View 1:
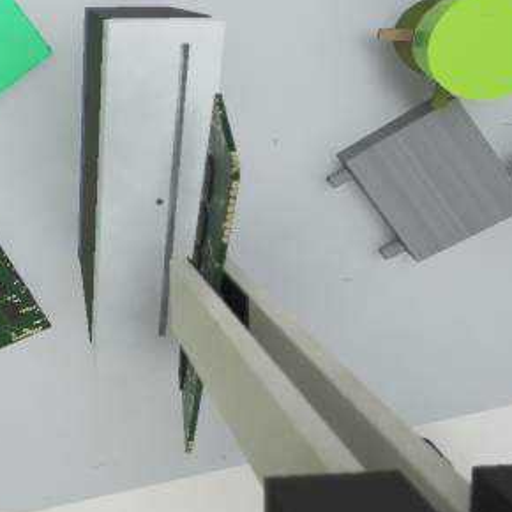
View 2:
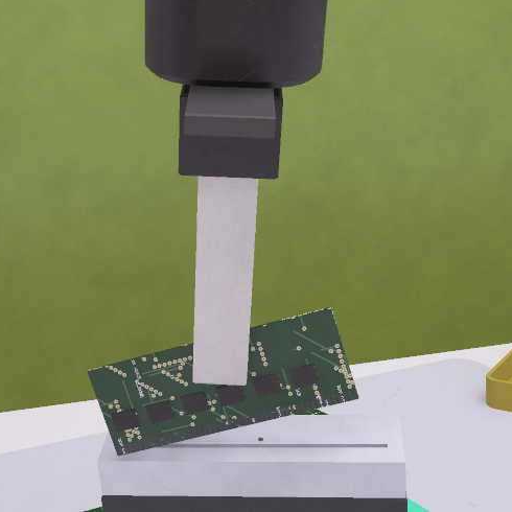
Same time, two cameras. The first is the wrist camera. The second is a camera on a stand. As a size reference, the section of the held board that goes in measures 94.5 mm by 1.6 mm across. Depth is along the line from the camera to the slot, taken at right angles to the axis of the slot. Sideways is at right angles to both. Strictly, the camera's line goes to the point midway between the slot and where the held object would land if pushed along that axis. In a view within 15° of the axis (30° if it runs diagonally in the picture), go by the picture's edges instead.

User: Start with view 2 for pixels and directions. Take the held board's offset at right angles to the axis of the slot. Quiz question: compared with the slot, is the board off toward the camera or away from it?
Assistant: Toward it

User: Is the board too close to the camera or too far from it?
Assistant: Too close

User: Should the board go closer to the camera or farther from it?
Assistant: Farther

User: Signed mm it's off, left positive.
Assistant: 9 mm

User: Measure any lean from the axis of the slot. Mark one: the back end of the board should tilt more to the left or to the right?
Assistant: right

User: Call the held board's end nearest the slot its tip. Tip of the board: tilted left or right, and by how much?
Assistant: Right by 13°

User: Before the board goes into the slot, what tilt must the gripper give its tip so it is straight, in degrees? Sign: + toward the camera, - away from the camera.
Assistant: -10°
